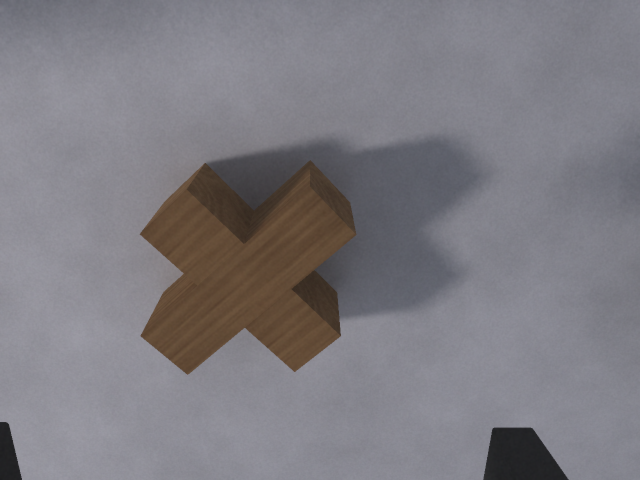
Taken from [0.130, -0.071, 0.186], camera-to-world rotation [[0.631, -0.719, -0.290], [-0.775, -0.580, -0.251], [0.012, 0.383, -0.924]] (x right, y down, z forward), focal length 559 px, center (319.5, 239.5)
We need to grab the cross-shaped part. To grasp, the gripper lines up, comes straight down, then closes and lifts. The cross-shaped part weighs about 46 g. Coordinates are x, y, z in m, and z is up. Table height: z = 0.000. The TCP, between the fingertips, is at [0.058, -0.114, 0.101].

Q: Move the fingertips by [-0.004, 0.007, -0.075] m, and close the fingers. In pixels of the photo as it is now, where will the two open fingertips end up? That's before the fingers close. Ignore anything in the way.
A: [104, 283] and [393, 288]

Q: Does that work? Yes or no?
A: Yes
